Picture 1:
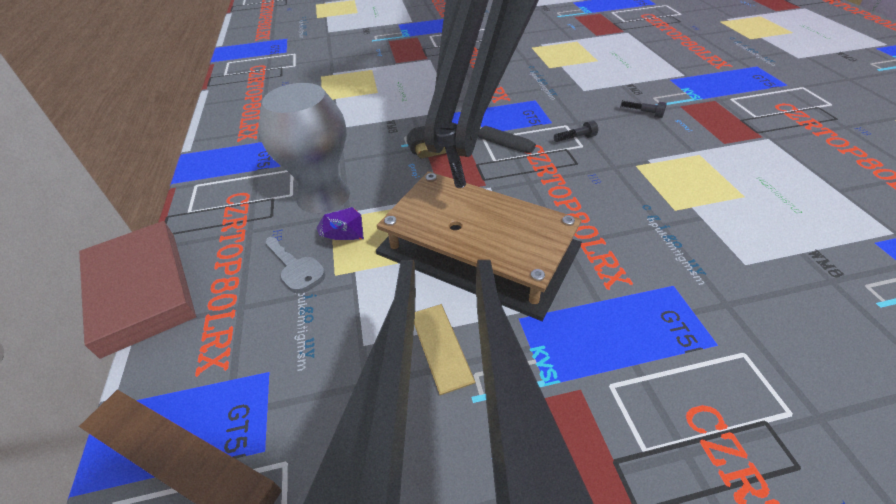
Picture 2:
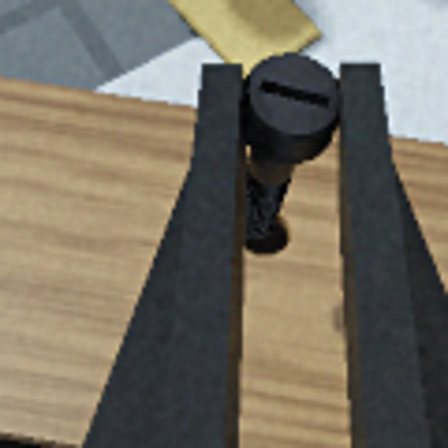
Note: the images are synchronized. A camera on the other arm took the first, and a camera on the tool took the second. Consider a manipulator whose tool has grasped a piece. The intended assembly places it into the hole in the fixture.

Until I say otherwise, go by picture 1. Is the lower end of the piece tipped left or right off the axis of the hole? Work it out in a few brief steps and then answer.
Lower end at (460,185)
30 mm back along its center line: (447,131)
If it were straight, that would be at (459,132)
The difference has a component of 12.1 px left
At about 2.19 px/mm, that's 12.1 / 2.19 = 5.5 mm
Its back end leans asin(5.5 / 30) = 11° that way, so its lower end points right
So: right

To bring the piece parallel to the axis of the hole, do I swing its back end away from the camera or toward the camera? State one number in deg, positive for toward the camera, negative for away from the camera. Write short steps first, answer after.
Lower end at (460,185)
30 mm back along its center line: (447,131)
If it were straight, that would be at (459,132)
The difference has a component of 2.5 px away from the camera
At about 1.17 px/mm, that's 2.5 / 1.17 = 2.1 mm
Its back end leans asin(2.1 / 30) = 4° that way, so its lower end points toward the camera
So: 4

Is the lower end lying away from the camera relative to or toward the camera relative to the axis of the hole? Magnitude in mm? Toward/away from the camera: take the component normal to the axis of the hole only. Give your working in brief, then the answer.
Picture 1: lower end at (460,185), hole at (455,225)
Picture 2: lower end at (252,218), hole at (265,233)
Let g be the gap along the axis, d the offset away from picture 1's camera, and s the offset to the right in picture 1
s ≈ 3.4 mm
In picture 1 it looks 20.0 mm out along the axis: 0.74 g + 0.68 d - 0.01 s = 20.0
In picture 2 it looks 1.9 mm out along the axis: 0.44 g - 0.87 d - 0.22 s = 1.9
Solving: g = 20.4 mm, d = 7.3 mm
So: away, 7.3 mm

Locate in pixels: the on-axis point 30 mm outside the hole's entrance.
(453,179)

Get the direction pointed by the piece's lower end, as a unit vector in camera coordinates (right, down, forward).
[0.22, 0.73, 0.65]

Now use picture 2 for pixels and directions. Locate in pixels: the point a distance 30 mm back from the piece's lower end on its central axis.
(292,100)

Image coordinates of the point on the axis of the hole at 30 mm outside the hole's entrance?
(255,127)

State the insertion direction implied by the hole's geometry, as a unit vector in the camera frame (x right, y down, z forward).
[0.02, 0.55, 0.83]

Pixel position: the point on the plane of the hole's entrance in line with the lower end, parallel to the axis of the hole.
(259,285)

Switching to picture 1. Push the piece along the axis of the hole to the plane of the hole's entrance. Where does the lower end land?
(461,215)
